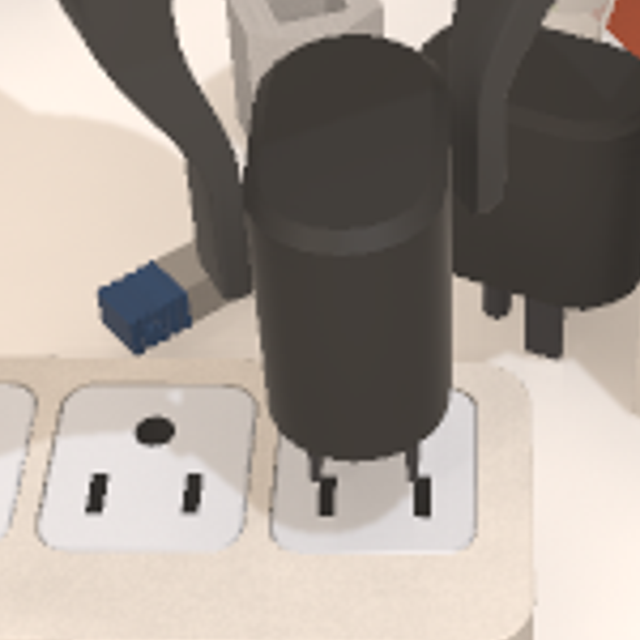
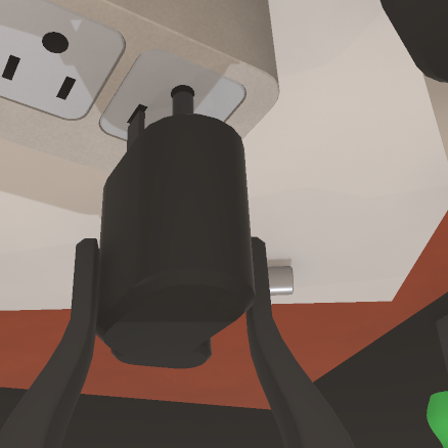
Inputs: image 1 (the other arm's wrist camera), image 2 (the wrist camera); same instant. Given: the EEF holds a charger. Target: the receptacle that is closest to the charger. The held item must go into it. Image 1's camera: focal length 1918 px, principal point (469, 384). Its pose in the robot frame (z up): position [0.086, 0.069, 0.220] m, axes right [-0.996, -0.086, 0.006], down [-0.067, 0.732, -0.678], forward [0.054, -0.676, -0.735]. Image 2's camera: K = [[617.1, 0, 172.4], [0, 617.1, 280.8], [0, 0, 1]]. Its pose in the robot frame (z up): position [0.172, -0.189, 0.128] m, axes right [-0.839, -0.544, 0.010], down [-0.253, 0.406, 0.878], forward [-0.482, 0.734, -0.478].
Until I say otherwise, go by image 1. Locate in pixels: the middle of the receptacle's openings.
(376, 466)
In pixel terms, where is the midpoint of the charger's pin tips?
(367, 437)
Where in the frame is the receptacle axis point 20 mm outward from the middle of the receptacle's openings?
(371, 365)
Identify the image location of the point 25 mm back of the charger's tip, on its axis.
(359, 305)
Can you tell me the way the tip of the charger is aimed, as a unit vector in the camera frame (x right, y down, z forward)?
[0.00, 0.68, 0.73]
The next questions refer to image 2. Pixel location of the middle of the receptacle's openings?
(170, 110)
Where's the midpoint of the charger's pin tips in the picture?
(170, 114)
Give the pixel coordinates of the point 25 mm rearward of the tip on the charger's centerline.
(170, 202)
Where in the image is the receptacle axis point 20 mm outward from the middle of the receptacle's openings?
(171, 177)
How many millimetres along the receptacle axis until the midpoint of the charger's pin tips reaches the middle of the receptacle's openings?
3.6 mm
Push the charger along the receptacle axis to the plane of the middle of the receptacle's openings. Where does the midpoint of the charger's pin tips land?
(170, 102)
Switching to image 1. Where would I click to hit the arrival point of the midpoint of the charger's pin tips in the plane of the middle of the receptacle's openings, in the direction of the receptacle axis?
(368, 454)
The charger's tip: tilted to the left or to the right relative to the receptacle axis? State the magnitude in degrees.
right, 1 degree
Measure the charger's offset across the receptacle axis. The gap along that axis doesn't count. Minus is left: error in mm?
-1.0 mm
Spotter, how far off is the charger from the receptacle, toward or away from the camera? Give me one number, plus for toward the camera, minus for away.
-2.2 mm
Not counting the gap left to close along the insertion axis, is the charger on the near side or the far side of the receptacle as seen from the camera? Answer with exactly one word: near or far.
far
